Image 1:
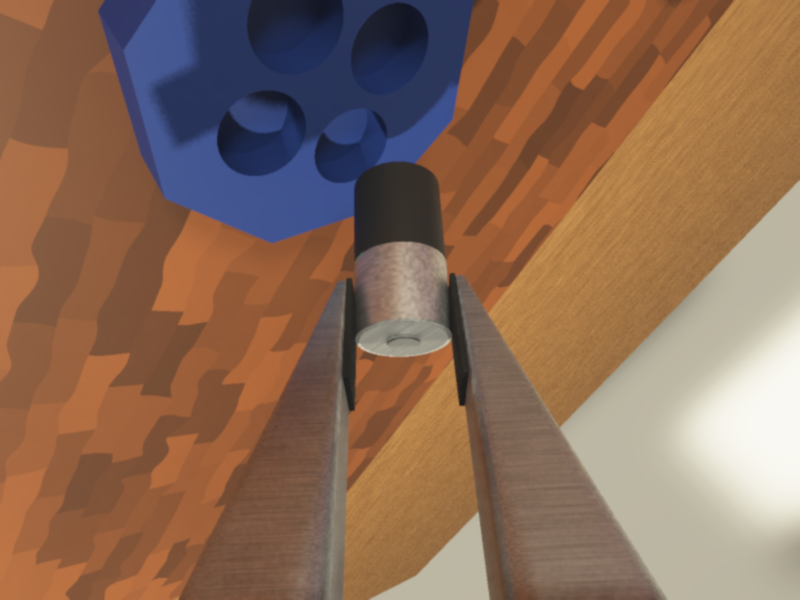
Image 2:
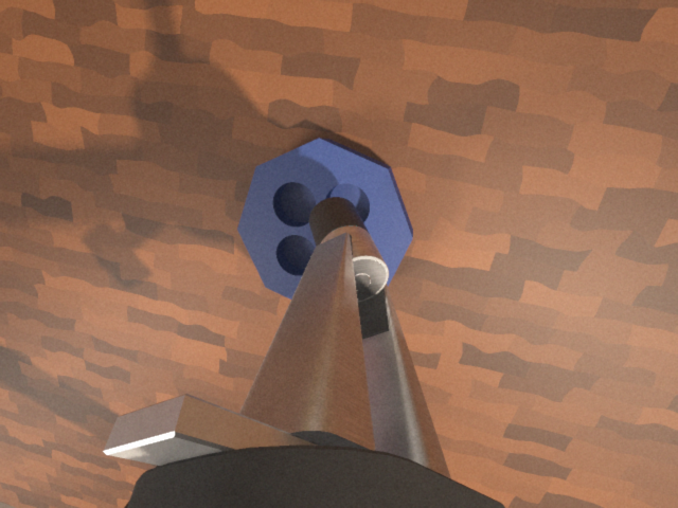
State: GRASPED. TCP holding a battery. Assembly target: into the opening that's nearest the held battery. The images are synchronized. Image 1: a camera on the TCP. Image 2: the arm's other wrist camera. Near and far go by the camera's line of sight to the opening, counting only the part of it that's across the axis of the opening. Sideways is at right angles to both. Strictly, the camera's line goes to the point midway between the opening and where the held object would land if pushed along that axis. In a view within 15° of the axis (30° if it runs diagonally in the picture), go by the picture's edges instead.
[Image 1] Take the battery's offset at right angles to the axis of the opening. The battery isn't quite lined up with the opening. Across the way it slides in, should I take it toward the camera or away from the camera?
away
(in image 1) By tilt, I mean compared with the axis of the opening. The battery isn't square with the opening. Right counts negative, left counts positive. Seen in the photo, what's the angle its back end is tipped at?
31.7°
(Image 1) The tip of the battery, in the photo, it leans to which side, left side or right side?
right
